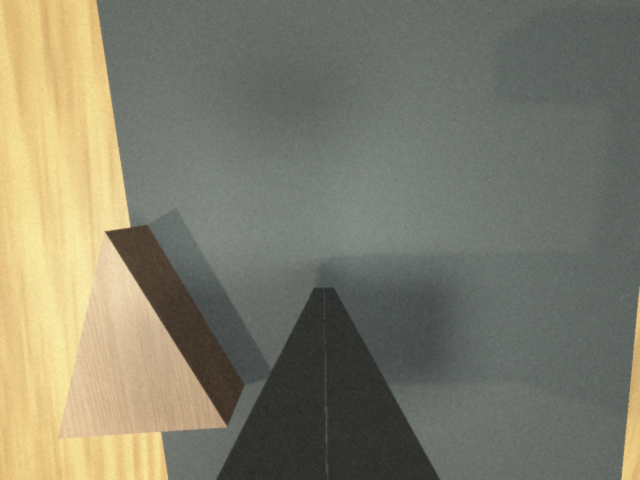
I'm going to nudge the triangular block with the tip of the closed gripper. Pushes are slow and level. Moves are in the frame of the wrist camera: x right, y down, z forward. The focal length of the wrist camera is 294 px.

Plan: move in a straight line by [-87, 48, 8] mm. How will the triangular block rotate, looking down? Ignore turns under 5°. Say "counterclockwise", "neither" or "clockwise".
clockwise
